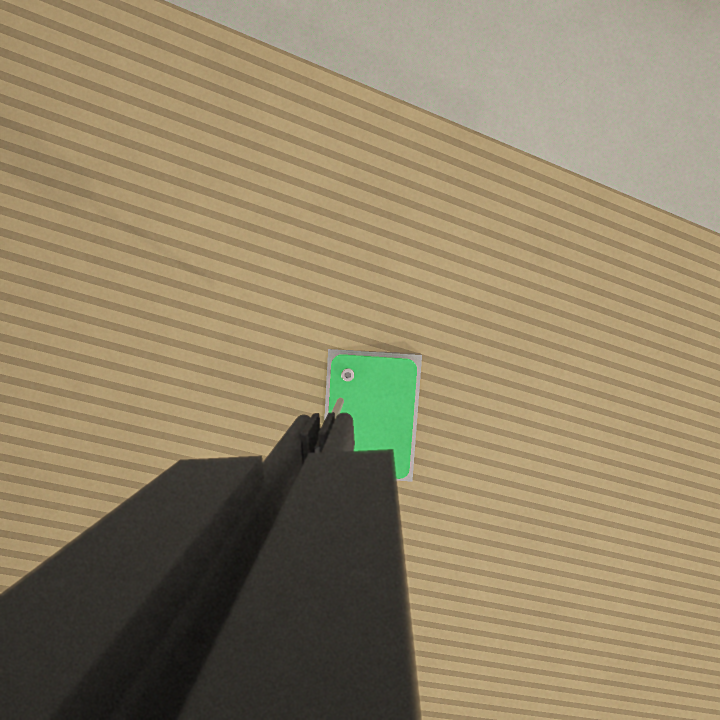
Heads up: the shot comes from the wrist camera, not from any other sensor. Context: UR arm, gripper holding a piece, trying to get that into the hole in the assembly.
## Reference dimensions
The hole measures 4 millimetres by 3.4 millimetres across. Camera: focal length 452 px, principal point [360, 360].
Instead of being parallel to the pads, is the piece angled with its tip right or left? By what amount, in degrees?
0°

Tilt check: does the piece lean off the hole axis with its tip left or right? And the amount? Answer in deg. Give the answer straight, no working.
0°
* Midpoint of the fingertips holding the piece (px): [325, 432]

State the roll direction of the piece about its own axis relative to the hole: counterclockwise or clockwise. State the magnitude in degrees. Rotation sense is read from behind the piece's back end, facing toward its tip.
Unclear from this view: probably between 3° clockwise and 41° counterclockwise. A closer look or another angle would help.

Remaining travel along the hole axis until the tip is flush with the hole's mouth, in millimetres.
Can't tell exactly from nearly end-on: probably 60 to 87 mm. A look from the side would settle it.
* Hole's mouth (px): [347, 375]
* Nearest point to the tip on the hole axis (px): [336, 398]
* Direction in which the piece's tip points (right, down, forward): [0.04, -0.11, 0.99]
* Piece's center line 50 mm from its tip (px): [327, 431]

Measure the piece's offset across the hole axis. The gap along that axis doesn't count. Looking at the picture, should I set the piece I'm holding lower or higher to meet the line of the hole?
higher

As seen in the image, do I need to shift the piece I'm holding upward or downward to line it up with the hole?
upward
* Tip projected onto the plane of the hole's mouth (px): [350, 377]
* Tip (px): [340, 400]
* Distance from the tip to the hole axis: 2.1 mm
